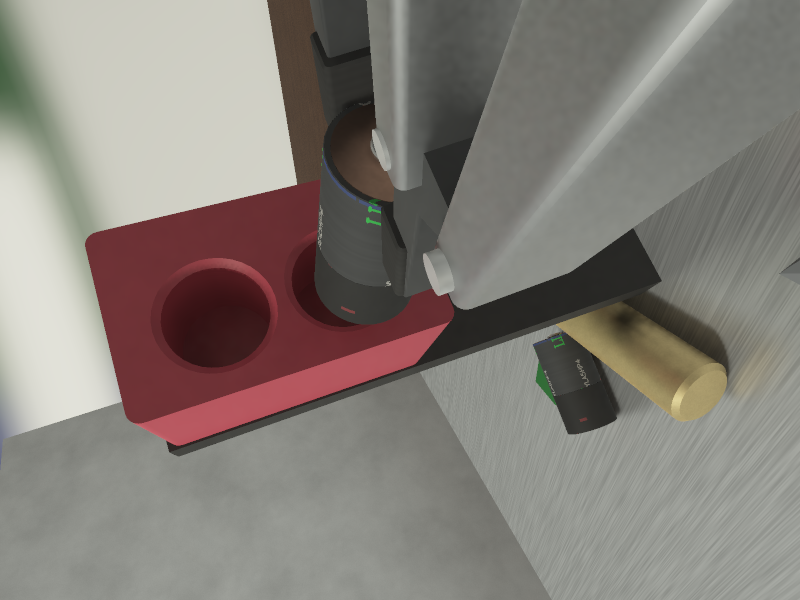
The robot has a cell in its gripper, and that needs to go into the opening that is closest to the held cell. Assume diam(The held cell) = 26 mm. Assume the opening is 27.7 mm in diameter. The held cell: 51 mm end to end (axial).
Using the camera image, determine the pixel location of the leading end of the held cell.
x=364, y=279

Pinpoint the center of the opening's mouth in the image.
x=342, y=277

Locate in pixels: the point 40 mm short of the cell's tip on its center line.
x=386, y=184

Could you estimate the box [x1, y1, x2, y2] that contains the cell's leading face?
[314, 238, 413, 325]

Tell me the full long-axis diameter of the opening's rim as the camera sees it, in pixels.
100 px

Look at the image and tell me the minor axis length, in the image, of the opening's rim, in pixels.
91 px

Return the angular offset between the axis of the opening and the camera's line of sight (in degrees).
23°

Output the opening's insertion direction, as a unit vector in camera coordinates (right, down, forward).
[-0.17, 0.34, 0.92]

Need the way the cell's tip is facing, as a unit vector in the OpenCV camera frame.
[-0.16, 0.44, 0.88]

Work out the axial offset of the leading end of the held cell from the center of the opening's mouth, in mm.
8.9 mm

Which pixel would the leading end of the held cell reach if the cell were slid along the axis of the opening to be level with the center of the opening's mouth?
x=361, y=292

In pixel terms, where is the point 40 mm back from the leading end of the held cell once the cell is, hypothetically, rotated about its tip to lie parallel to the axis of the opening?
x=387, y=203

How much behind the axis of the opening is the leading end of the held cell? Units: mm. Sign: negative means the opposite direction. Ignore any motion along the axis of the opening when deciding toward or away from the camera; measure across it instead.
-3.0

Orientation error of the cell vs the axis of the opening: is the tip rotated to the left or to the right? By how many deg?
Right, 1°

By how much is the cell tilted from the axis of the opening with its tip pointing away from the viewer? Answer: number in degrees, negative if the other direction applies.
-6

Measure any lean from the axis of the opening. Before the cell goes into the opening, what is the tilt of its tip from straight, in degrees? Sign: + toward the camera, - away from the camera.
+6°
